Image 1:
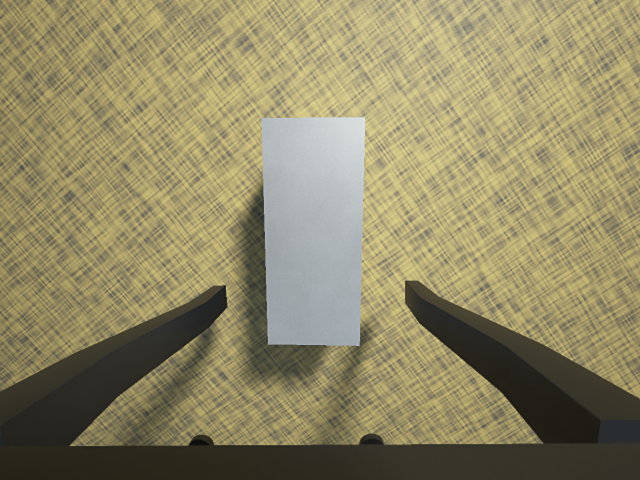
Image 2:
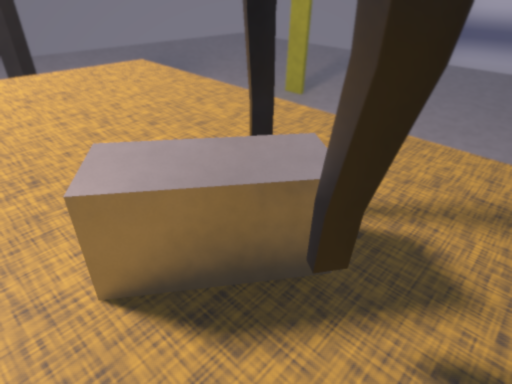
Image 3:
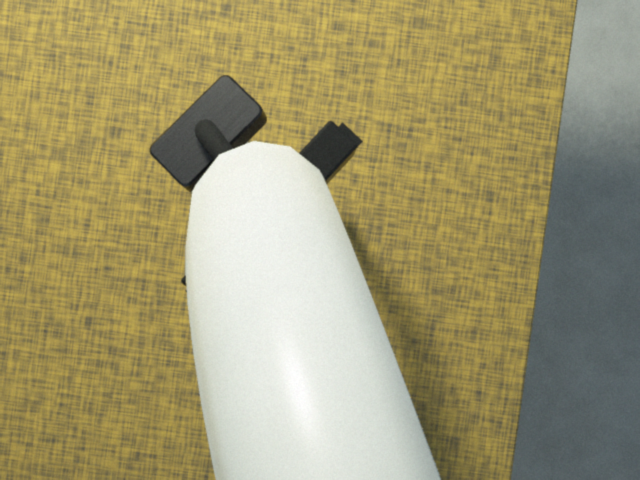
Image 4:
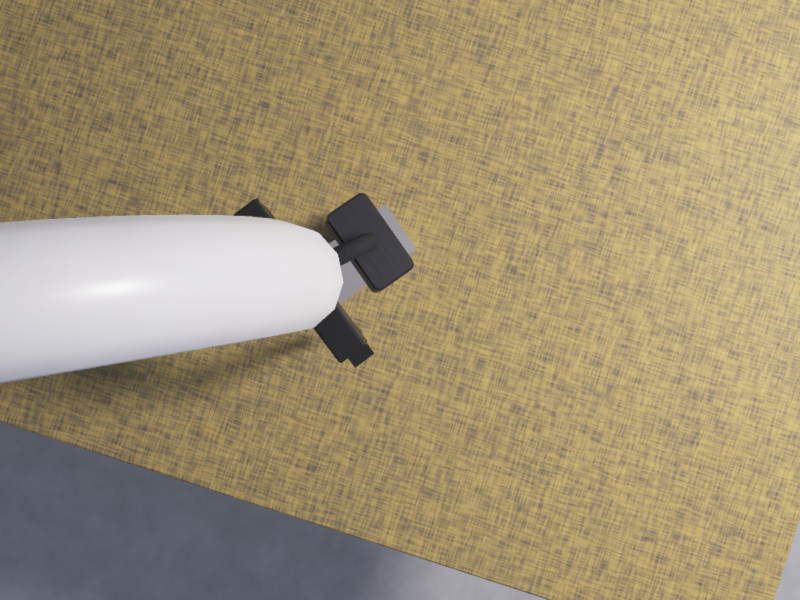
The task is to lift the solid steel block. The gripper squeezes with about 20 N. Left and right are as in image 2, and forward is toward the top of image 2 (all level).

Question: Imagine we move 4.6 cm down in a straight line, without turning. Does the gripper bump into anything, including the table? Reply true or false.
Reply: true
